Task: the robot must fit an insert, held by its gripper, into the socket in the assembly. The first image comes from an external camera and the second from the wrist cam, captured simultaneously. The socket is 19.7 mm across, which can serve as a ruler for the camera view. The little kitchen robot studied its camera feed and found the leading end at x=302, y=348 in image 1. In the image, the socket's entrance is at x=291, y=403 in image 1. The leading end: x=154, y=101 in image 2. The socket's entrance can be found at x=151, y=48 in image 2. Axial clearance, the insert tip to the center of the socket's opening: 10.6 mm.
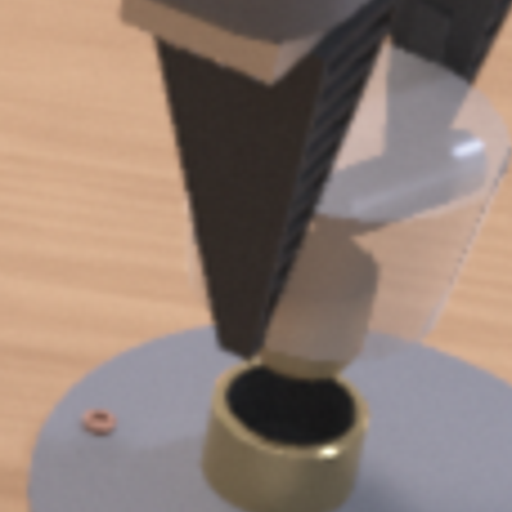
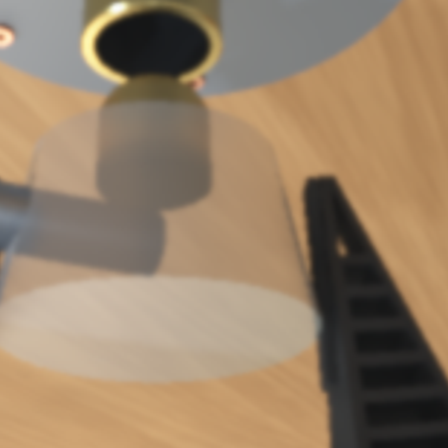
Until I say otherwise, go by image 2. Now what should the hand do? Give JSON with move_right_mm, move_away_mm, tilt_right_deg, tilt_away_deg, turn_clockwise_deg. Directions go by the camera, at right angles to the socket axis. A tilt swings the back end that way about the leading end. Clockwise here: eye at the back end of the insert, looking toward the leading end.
{"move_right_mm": -0.4, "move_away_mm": 0.1, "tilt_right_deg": 0, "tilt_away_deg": 0, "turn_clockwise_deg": 0}
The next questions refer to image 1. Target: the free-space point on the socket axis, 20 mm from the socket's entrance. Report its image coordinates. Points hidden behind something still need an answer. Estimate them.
x=313, y=294
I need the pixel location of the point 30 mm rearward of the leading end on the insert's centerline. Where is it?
x=336, y=176
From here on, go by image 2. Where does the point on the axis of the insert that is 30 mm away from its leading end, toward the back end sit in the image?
x=153, y=280
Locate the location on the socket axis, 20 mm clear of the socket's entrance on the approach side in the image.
x=151, y=154
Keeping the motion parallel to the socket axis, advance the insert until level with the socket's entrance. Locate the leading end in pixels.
x=154, y=47
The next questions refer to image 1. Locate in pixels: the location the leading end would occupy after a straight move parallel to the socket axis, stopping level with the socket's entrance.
x=290, y=405
